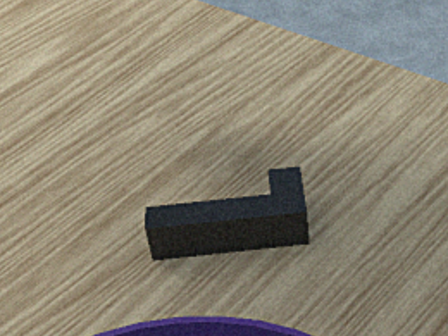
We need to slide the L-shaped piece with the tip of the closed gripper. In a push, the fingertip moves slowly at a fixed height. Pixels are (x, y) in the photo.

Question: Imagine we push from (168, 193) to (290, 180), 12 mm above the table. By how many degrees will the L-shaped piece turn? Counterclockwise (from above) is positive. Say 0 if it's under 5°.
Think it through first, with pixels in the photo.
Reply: In the photo, it goes mostly right.
The center of mass is at (240, 219). Projected to the push's height, it's at (239, 214).
The push's line passes above the center of mass.
Pushing right, above the center of mass, turns it clockwise.
Answer: -15
